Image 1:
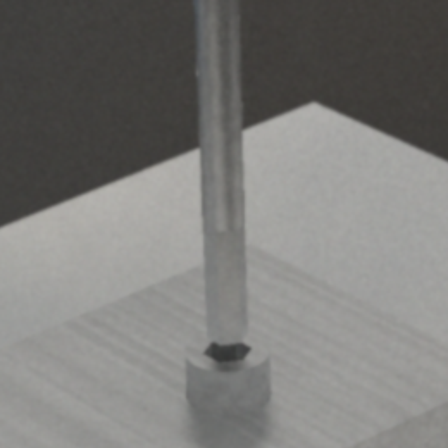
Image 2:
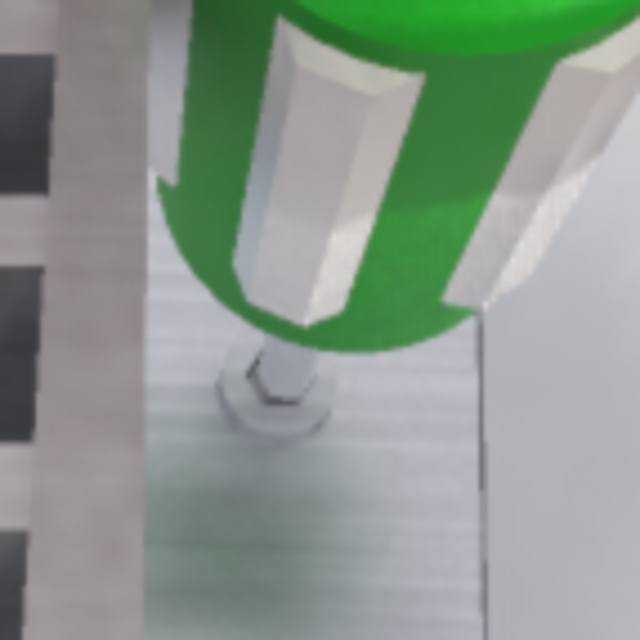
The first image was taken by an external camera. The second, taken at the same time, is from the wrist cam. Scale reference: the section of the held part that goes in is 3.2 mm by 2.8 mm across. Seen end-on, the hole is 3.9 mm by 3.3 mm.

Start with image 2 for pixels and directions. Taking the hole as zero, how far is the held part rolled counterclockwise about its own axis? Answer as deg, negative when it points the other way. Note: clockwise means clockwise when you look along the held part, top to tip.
0

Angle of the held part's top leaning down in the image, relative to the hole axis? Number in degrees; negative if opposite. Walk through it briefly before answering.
Tip at (285, 373)
50 mm back along its center line: (368, 94)
If it were straight, that would be at (370, 94)
The difference has a component of 0.1 px up in the image
At about 24.87 px/mm, that's 0.1 / 24.87 = 0.0 mm
Its top leans asin(0.0 / 50) = 0° that way
Answer: 0

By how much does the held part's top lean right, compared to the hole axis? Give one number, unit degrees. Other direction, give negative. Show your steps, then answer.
Tip at (285, 373)
50 mm back along its center line: (368, 94)
If it were straight, that would be at (370, 94)
The difference has a component of 1.4 px left
At about 26.22 px/mm, that's 1.4 / 26.22 = 0.1 mm
Its top leans asin(0.1 / 50) = 0° that way
Answer: 0
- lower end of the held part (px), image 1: (227, 337)
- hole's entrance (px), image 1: (227, 350)
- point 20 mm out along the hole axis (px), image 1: (219, 116)
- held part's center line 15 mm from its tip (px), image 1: (221, 162)
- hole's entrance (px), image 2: (279, 376)
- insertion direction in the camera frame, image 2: [0.08, 0.32, 0.94]
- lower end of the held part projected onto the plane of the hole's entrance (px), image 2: (284, 378)
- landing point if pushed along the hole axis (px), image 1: (228, 352)
